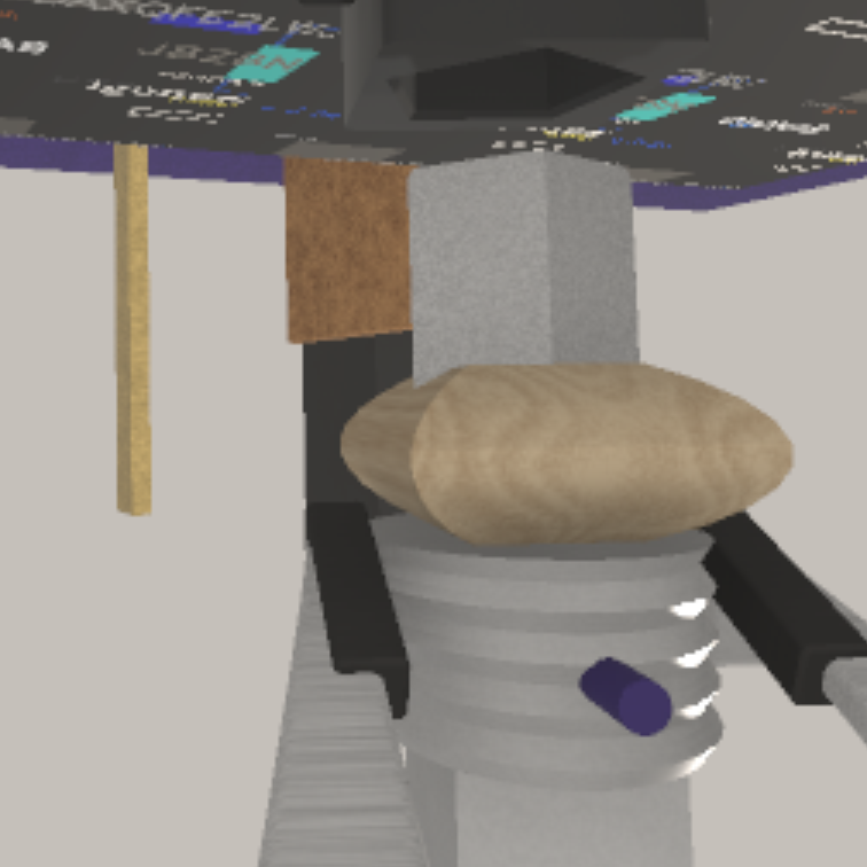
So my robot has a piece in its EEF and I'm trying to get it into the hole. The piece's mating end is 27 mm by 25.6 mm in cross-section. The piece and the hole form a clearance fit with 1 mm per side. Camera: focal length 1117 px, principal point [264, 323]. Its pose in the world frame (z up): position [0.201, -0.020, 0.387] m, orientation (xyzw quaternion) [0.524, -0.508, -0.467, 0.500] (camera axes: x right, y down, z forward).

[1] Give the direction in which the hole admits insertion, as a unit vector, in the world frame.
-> [-0.01, 0.00, -1.00]
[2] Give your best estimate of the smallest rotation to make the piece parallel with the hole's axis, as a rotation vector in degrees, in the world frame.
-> [0, 0, 0]
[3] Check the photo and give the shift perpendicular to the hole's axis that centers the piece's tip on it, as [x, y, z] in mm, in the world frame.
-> [0.0, 0.0, 0.0]
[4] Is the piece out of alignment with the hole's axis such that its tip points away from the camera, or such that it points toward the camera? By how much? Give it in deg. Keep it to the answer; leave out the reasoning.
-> 0°
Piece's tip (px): [509, 175]
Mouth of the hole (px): [506, 90]
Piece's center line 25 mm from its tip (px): [517, 378]
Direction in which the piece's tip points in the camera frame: [-0.02, -1.00, 0.08]
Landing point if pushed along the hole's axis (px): [506, 90]
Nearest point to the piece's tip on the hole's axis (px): [509, 175]
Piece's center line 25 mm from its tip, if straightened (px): [517, 378]
